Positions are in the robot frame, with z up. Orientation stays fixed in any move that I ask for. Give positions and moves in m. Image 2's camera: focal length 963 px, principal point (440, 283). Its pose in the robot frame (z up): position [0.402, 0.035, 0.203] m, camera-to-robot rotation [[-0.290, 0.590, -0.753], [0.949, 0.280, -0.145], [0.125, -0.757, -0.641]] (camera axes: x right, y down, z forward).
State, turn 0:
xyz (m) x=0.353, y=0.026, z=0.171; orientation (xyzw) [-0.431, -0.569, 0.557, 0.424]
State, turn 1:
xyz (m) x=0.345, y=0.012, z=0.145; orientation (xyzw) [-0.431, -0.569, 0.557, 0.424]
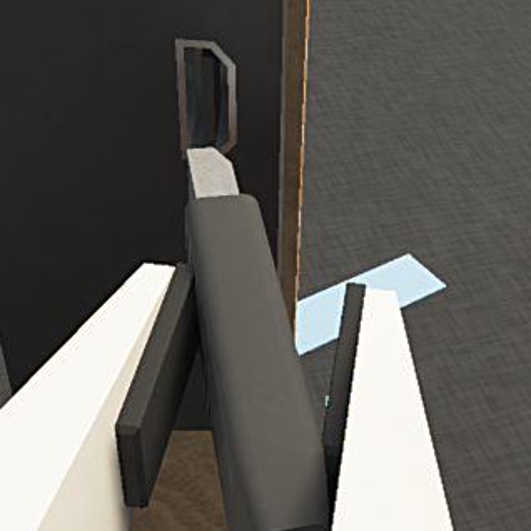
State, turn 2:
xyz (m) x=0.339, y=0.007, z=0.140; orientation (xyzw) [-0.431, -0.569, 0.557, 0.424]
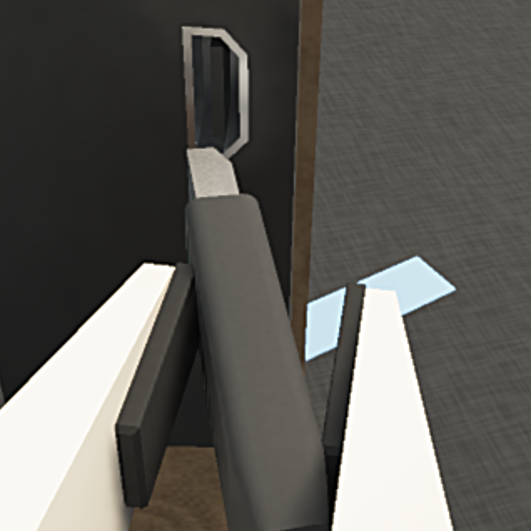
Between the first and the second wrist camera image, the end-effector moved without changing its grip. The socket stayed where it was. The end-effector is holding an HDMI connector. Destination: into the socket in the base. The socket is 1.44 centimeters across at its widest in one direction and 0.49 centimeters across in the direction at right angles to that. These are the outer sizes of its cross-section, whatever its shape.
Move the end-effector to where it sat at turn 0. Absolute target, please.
x=0.353, y=0.026, z=0.171
